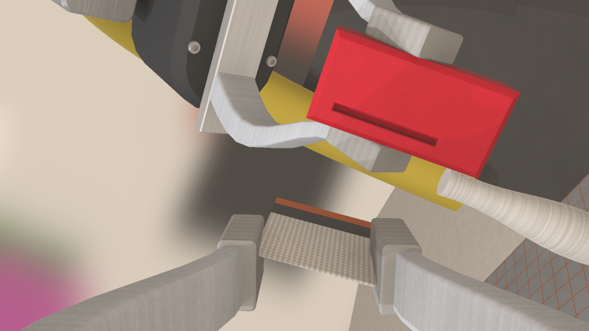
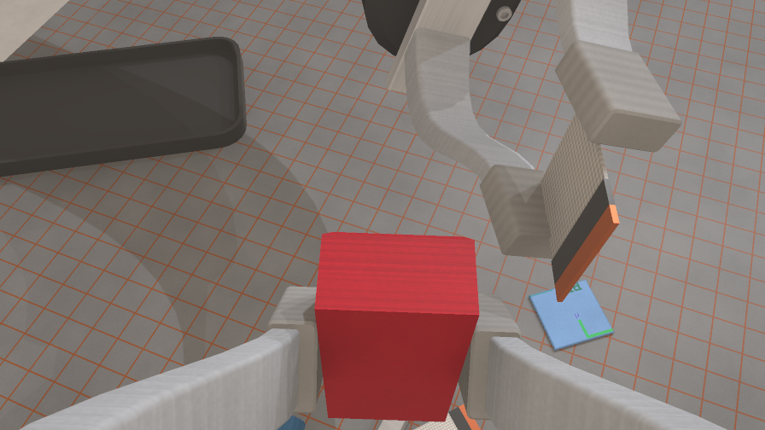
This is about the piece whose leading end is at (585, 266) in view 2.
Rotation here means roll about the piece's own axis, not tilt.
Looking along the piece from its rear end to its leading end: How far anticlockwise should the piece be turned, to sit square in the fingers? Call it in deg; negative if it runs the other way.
12

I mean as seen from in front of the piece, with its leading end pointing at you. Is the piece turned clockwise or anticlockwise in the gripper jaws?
Anticlockwise

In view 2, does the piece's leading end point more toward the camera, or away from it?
Toward

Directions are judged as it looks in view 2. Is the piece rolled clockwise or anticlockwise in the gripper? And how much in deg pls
Anticlockwise, 12 degrees
